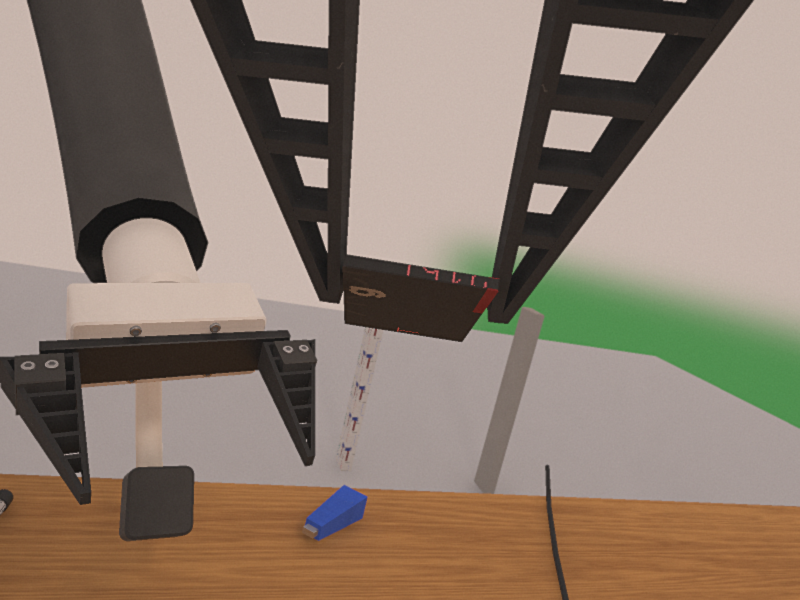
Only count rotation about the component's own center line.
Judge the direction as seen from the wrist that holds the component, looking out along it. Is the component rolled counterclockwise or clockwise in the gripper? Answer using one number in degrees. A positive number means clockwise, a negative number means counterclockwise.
1
